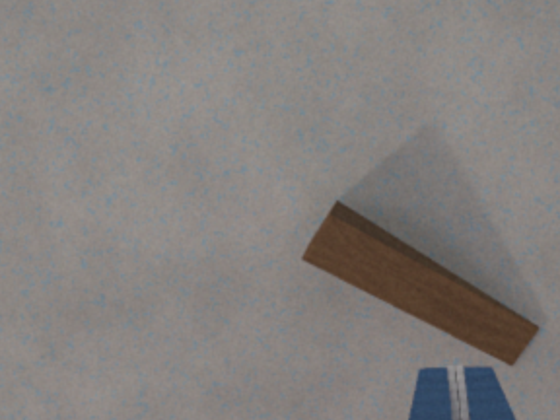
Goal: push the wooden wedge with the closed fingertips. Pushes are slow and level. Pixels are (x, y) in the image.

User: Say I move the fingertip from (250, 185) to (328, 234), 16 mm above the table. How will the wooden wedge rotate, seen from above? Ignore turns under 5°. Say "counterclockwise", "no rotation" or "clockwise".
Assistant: no rotation

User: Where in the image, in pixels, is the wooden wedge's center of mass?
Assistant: (398, 273)
